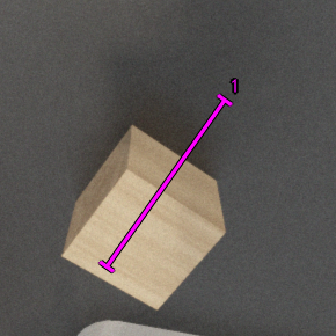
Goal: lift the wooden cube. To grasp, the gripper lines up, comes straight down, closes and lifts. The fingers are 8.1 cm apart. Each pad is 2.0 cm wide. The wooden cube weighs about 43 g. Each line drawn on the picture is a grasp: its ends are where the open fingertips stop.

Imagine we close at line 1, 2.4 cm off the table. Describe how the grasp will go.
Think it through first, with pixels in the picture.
Open fingertips: (106, 266) and (224, 100)
Way in: clear.
The fingers overlap it by 1.8 cm from their tips.
Width at the pads: 4.0 cm
Once gripped, the pads press on it head-on.
Weight: about 43 g
Center of mass: (144, 215), 0.1 cm horizontally from the middle of where it's gripped
The pads can hold that.
Answer: It's held firmly, and lifts cleanly.
